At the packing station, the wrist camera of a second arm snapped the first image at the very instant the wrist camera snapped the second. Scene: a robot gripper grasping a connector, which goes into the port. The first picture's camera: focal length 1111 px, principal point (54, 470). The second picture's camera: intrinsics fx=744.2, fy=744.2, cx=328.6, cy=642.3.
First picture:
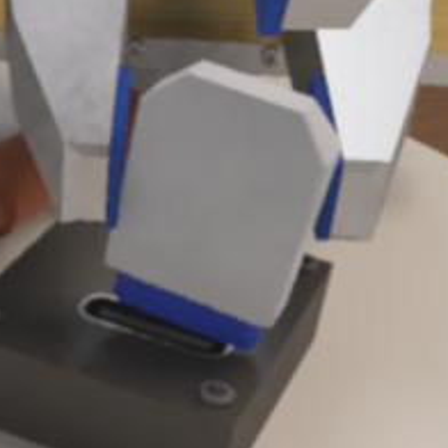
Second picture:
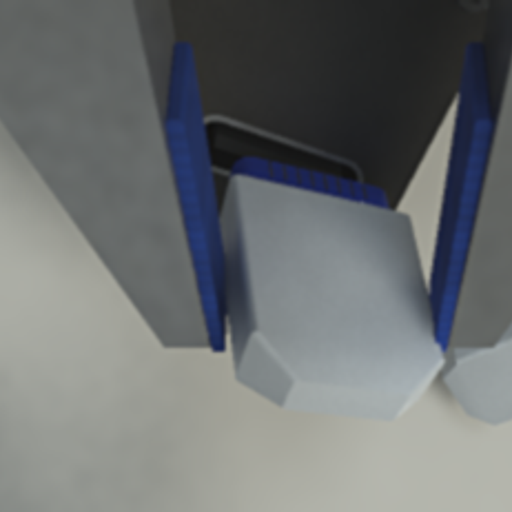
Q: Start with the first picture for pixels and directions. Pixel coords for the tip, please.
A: (185, 315)

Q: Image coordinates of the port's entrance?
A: (155, 325)

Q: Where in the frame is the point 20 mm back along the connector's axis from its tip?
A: (213, 219)

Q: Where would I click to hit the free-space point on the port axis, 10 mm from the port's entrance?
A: (161, 278)

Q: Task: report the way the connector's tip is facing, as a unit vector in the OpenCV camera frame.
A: [-0.16, 0.73, 0.67]

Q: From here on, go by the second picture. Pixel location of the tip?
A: (309, 191)

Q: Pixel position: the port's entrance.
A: (279, 165)

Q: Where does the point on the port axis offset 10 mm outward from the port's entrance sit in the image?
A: (280, 207)

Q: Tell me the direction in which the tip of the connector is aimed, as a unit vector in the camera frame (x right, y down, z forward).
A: [-0.14, -0.94, 0.32]

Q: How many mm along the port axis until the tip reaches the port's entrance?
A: 4 mm

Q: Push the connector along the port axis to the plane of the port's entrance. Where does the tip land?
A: (309, 175)

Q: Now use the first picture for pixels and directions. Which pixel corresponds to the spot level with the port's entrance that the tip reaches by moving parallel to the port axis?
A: (182, 333)

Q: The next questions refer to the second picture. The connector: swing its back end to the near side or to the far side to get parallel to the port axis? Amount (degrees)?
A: 1° to the near side

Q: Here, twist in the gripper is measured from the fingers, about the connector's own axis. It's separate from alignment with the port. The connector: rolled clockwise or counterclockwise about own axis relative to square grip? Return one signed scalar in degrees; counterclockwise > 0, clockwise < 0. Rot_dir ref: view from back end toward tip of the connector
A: -21

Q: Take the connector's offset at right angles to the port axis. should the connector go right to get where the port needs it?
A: no

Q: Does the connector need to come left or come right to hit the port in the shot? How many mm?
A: Left, 5 mm

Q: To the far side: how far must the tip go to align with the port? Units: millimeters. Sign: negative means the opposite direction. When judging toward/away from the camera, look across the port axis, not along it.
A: -2

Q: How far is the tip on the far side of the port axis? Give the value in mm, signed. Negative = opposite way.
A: +2

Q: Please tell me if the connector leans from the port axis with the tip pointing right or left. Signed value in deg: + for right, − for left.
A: -6

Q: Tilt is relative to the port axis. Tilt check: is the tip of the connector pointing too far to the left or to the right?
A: left
